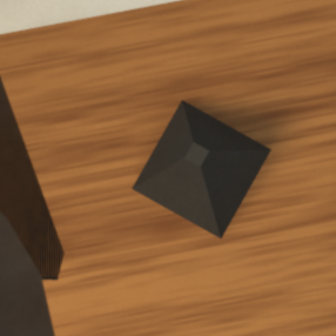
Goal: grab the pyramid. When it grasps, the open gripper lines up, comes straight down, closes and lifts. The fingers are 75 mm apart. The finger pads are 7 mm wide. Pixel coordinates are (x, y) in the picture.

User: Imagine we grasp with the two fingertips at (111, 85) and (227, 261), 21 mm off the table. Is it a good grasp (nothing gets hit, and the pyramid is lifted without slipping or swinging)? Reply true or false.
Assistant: false
